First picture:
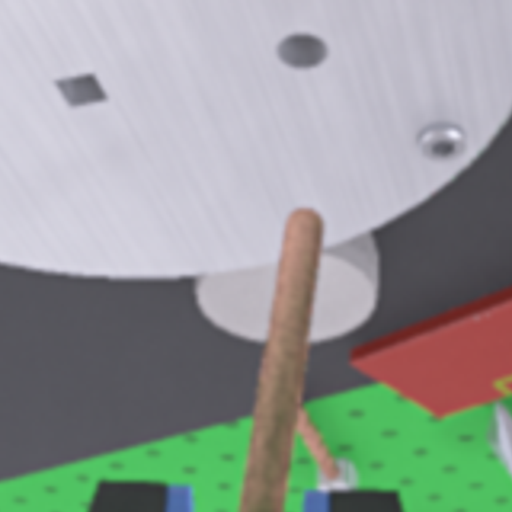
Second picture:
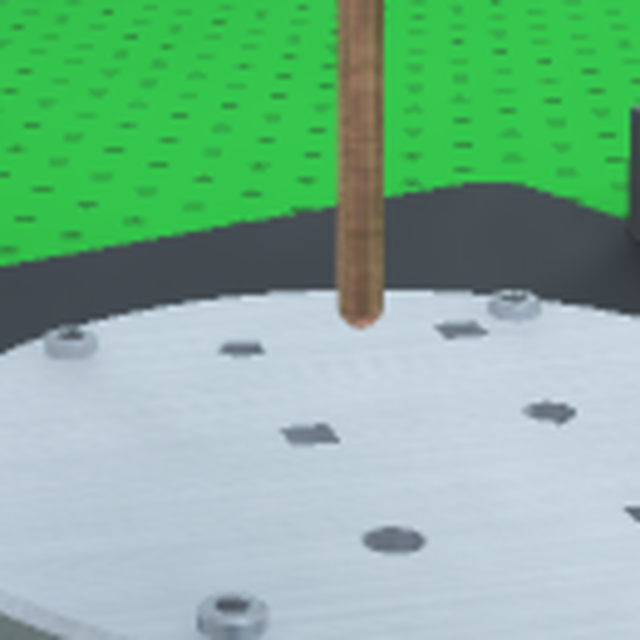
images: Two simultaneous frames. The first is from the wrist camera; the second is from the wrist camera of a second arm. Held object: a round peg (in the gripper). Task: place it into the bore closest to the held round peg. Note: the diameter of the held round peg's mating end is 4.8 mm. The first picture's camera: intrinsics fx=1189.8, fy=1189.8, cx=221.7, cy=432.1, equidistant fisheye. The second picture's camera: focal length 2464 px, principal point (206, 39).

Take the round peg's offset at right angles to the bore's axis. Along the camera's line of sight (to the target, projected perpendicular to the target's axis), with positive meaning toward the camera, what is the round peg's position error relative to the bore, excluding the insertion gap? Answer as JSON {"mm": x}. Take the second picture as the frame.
{"mm": 0.9}
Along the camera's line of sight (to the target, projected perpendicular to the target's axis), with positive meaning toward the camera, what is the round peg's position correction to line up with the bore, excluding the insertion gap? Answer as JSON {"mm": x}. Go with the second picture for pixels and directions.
{"mm": -0.9}
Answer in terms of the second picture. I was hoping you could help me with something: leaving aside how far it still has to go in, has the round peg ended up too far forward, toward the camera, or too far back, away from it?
forward
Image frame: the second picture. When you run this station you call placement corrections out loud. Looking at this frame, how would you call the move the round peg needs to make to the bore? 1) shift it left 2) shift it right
2
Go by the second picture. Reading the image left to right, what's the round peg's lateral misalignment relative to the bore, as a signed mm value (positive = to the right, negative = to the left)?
-3.6 mm
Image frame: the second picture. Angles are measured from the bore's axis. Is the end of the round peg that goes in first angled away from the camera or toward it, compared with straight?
toward
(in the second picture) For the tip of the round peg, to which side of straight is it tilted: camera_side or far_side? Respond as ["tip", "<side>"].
["tip", "camera_side"]
